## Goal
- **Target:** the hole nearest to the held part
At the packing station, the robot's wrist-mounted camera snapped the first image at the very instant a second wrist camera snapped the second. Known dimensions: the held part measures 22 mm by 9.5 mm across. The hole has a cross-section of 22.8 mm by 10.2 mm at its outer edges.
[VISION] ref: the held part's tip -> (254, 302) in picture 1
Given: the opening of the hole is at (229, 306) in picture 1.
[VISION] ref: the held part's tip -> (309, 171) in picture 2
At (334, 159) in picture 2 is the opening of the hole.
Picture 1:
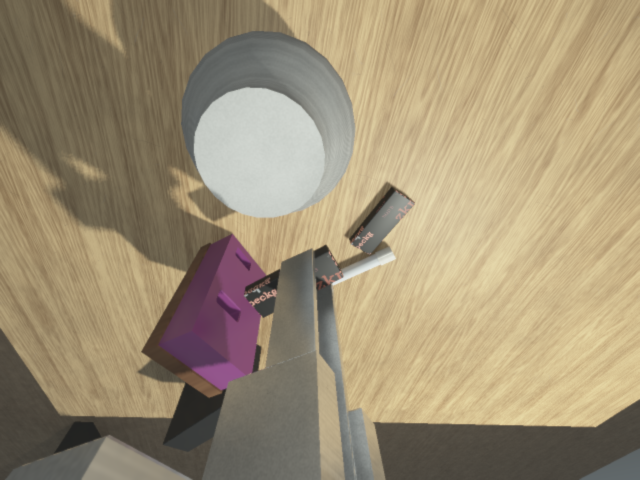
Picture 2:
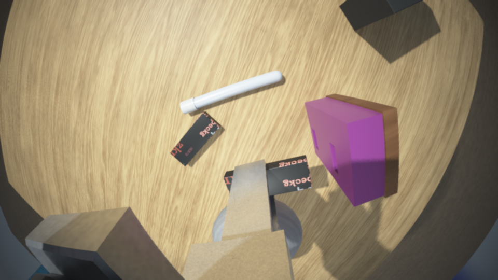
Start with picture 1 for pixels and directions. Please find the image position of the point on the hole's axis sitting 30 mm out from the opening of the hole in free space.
(267, 289)
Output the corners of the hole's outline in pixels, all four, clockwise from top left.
(220, 289), (240, 310), (237, 321), (216, 301)
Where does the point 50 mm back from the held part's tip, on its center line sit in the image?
(323, 267)
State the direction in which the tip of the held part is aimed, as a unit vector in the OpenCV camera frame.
[-0.88, 0.47, 0.10]
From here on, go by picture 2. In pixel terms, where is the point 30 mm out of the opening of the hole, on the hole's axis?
(294, 170)
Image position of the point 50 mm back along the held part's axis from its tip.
(240, 184)
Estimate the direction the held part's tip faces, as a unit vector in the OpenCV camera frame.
[0.95, -0.22, -0.22]
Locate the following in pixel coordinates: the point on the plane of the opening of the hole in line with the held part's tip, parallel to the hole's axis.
(337, 163)
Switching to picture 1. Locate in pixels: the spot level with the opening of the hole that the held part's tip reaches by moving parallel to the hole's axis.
(227, 314)
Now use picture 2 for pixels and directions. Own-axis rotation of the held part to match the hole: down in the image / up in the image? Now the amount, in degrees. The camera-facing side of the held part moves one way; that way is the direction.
up, 3 deg
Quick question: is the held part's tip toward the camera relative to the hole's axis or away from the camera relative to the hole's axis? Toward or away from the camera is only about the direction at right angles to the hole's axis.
toward
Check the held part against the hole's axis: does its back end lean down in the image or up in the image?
up
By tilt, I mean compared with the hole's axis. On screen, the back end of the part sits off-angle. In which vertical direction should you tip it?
Down
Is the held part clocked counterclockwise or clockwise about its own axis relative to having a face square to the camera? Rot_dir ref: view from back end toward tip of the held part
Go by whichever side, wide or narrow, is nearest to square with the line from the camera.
clockwise
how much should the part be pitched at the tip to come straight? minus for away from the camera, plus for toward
-6°
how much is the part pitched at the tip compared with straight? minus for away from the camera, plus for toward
+6°
